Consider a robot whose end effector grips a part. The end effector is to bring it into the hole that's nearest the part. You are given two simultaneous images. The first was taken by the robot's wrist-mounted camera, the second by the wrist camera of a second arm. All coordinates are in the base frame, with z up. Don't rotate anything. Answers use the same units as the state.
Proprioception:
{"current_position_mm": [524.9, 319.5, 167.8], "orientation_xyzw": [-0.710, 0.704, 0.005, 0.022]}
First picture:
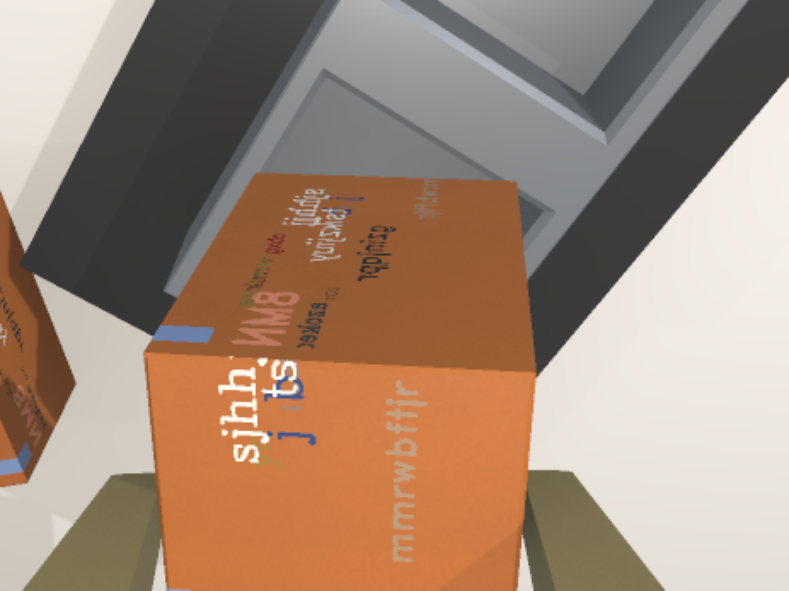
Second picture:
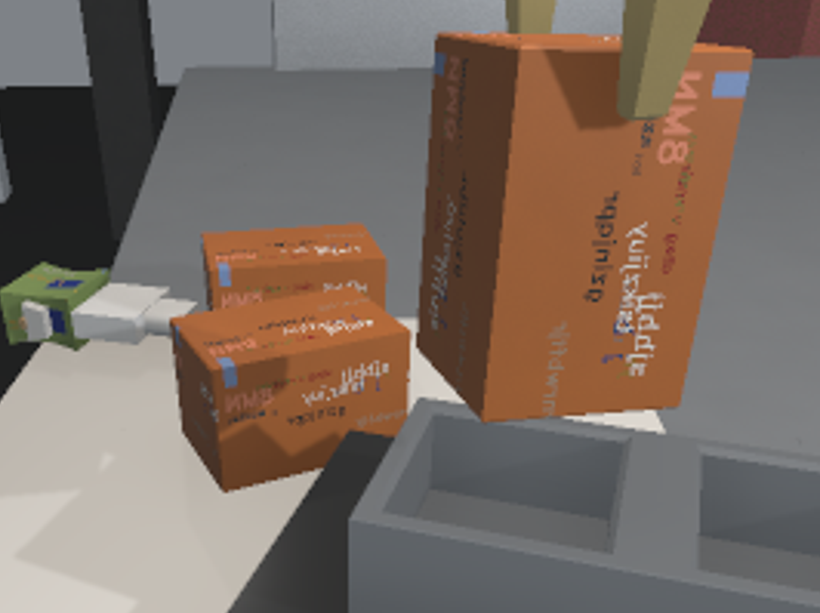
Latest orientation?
[-0.710, 0.704, 0.005, 0.022]
